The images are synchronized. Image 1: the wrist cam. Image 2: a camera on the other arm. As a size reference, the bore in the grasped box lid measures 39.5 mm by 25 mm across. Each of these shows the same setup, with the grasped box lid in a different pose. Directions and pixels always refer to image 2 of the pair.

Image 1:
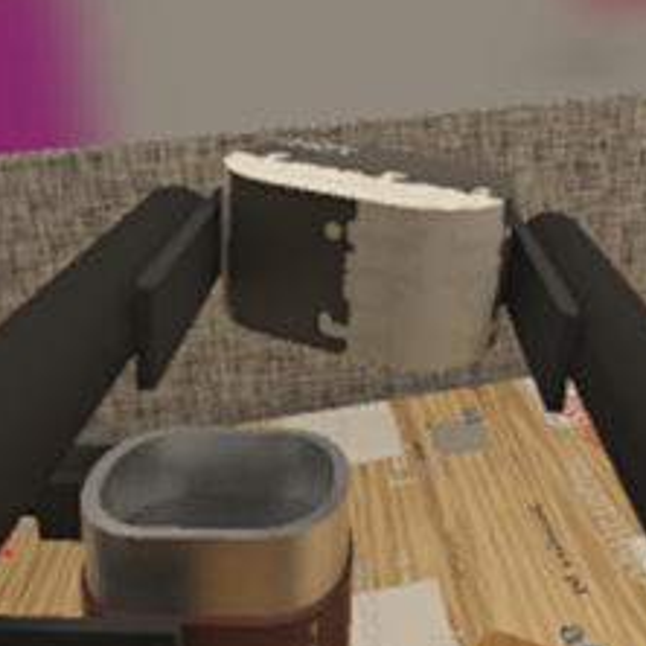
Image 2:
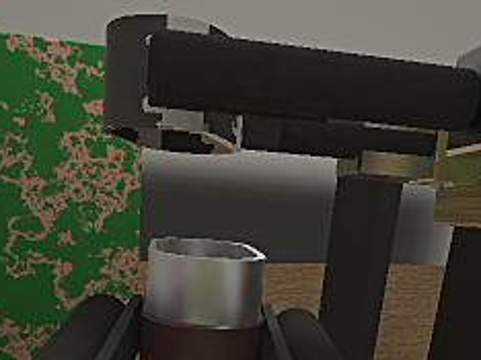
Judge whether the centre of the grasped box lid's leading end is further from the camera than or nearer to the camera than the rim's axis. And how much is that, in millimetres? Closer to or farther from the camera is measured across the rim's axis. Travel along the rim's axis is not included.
19.5 mm further
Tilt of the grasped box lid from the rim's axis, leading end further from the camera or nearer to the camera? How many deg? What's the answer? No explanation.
2° nearer
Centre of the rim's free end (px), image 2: (204, 247)
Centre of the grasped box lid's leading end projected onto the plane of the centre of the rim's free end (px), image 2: (170, 237)

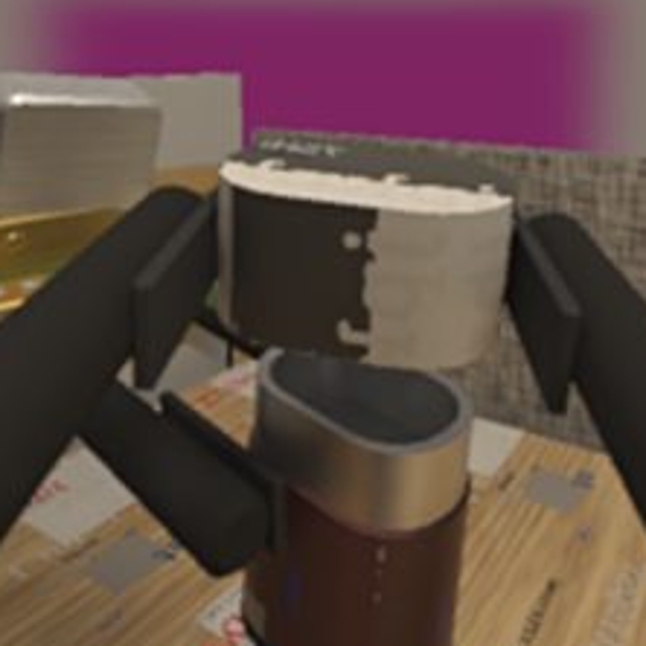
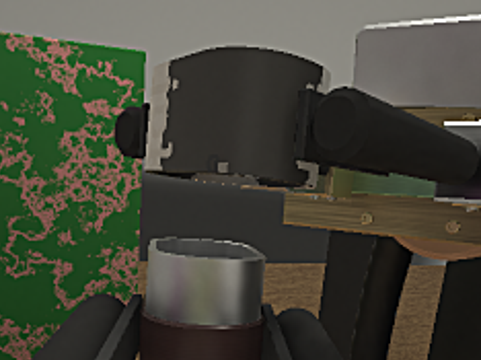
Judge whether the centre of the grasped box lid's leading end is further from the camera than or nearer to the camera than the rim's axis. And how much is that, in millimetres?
2.2 mm further
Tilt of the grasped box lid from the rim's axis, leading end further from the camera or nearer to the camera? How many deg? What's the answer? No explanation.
1° nearer
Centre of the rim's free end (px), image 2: (204, 247)
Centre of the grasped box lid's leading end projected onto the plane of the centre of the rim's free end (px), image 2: (220, 247)

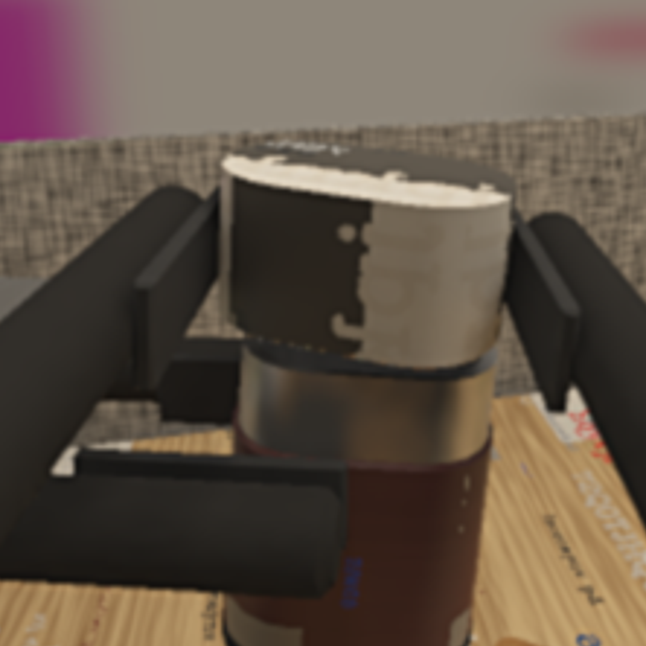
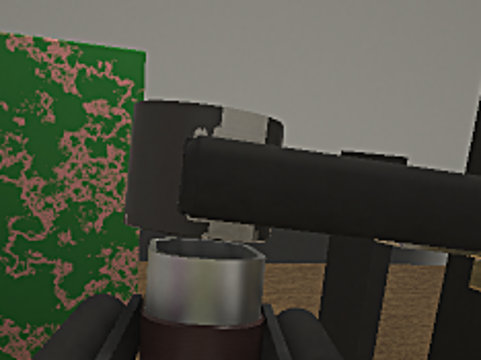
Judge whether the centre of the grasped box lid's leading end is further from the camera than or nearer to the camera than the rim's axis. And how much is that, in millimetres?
2.2 mm nearer
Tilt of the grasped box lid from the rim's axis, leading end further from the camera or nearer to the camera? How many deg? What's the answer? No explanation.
0°
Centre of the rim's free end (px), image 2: (204, 247)
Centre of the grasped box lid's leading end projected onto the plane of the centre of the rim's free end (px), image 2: (201, 248)

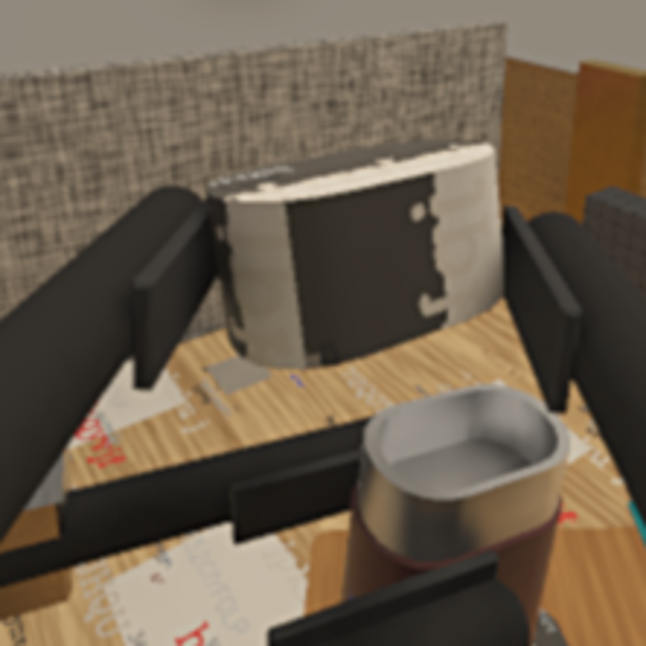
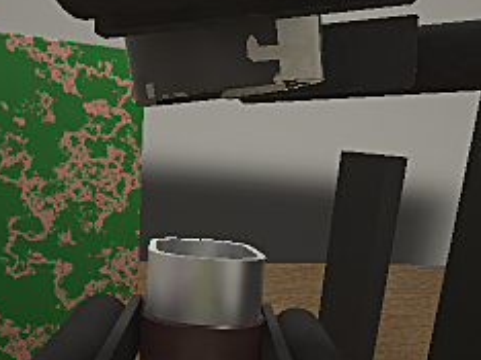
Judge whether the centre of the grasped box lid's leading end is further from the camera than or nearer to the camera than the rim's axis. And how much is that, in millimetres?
22.6 mm nearer
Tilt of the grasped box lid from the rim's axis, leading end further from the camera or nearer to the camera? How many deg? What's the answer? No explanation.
9° further
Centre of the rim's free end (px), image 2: (204, 247)
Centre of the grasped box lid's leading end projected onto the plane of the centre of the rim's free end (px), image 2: (209, 261)

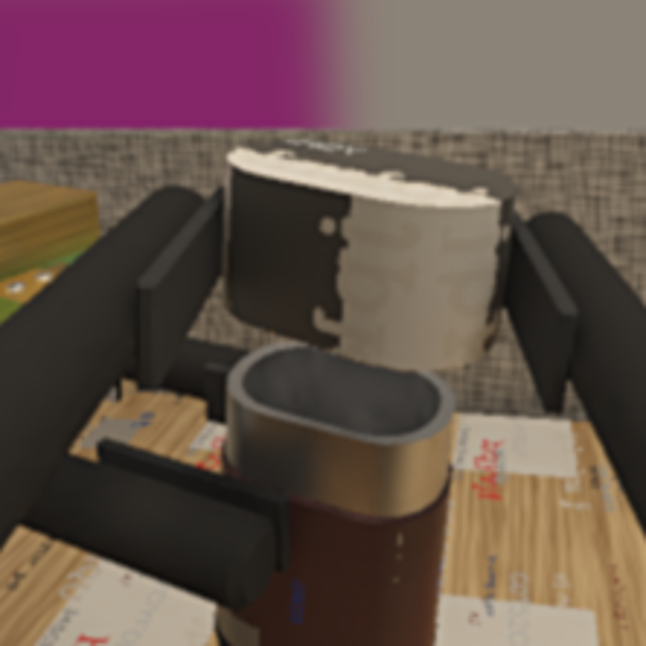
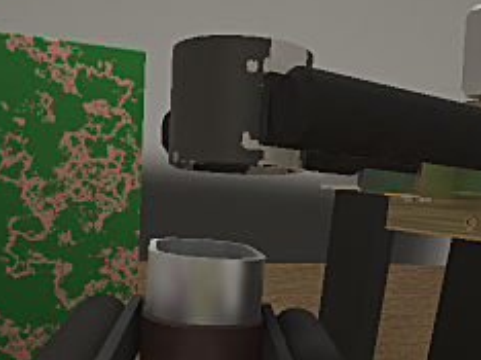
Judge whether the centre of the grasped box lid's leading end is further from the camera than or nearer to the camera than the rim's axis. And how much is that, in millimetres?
4.9 mm further
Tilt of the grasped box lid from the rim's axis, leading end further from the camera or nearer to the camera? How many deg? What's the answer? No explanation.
0°
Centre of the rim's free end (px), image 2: (204, 247)
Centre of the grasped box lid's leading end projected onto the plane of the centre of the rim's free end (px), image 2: (229, 247)
